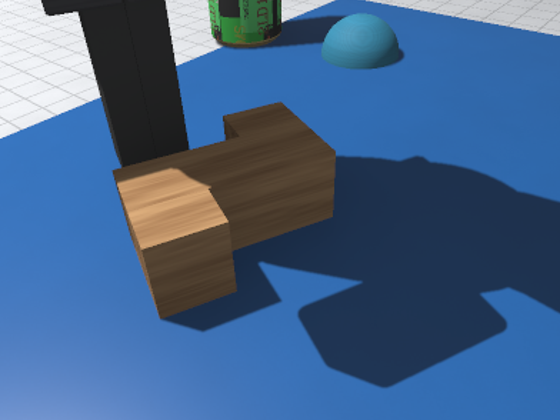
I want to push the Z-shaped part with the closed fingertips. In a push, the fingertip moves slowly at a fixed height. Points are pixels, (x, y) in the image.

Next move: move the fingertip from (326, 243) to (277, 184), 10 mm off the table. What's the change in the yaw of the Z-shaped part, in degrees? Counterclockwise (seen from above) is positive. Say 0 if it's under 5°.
34

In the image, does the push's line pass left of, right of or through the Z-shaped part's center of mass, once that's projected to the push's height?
Right of it
